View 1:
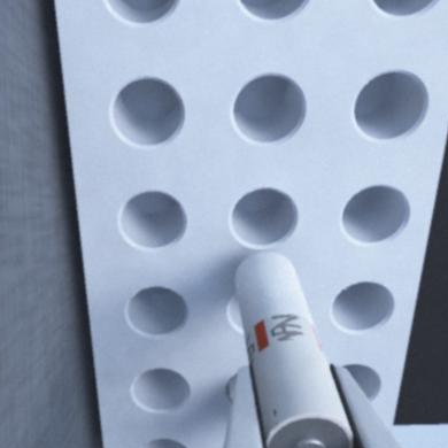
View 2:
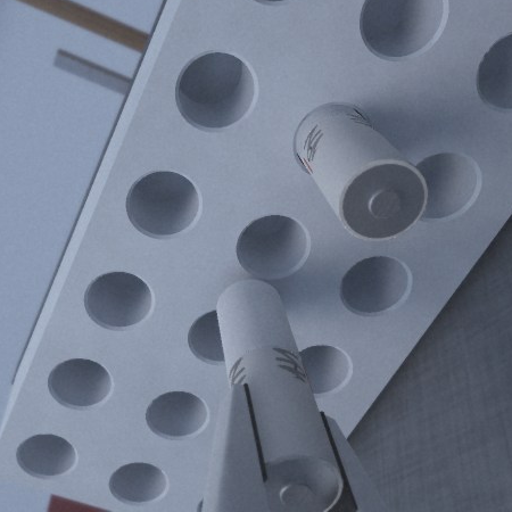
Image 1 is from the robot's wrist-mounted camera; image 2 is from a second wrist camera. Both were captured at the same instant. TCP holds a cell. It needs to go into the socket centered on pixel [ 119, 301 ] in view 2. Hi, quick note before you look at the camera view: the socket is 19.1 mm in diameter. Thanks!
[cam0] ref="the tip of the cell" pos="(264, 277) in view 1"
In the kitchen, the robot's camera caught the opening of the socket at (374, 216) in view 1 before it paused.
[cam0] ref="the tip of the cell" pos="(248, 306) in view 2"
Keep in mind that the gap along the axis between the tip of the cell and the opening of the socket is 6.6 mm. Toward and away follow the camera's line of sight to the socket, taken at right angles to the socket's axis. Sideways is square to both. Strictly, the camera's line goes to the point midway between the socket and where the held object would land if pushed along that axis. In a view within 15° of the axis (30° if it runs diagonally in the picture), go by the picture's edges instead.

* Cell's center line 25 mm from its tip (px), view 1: (278, 328)
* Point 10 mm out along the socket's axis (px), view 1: (385, 232)
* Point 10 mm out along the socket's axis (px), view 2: (117, 320)
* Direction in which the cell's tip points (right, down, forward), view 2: [0.00, -0.45, 0.89]
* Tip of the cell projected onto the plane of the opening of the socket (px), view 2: (245, 294)
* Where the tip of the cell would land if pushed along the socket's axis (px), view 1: (261, 266)
